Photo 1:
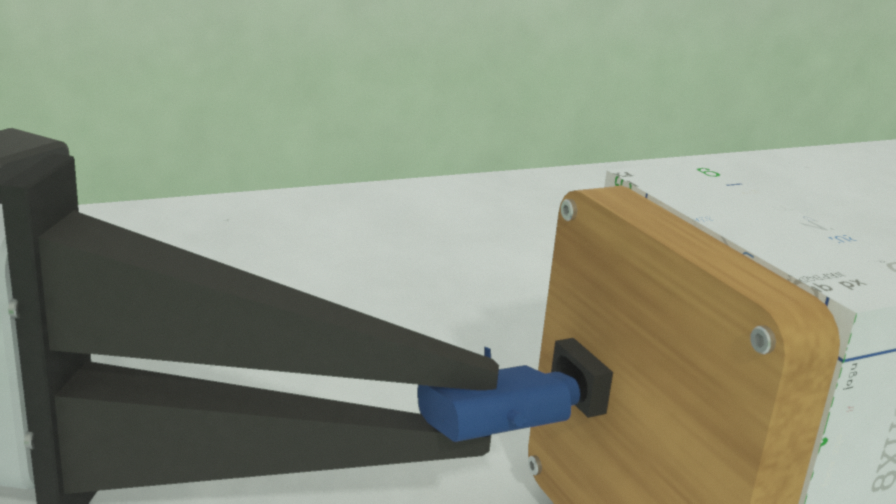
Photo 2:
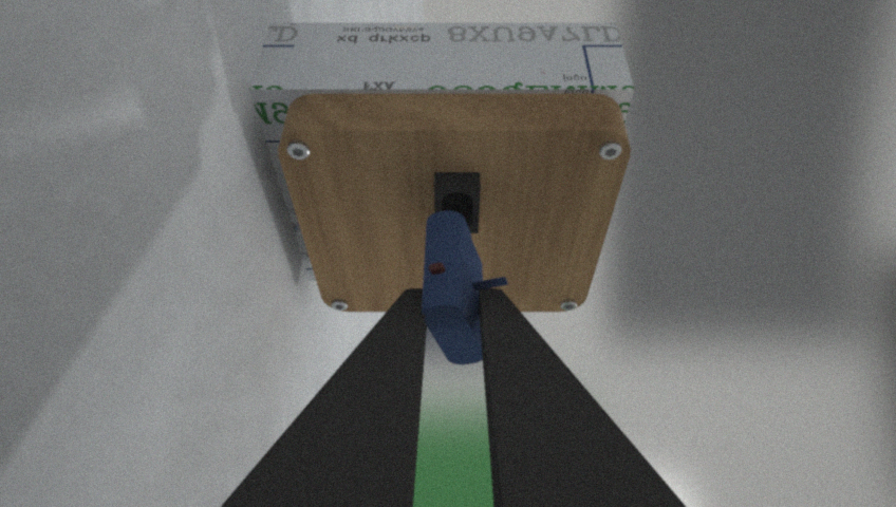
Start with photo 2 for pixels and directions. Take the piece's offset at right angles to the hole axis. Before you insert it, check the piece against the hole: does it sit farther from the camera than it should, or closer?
Farther
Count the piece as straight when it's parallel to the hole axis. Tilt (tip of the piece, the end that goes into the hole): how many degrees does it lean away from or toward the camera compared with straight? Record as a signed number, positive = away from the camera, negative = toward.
3°
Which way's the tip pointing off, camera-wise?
Away from the camera.
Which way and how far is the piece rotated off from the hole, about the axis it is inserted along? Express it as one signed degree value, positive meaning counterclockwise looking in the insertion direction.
+17°
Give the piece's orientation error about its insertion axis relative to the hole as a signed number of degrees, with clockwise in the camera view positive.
-17°
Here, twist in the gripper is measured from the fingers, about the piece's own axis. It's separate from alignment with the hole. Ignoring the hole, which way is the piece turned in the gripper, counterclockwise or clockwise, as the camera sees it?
It's turned counterclockwise in the gripper.
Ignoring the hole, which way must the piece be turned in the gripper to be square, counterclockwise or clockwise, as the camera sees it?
It must be turned clockwise in the gripper.
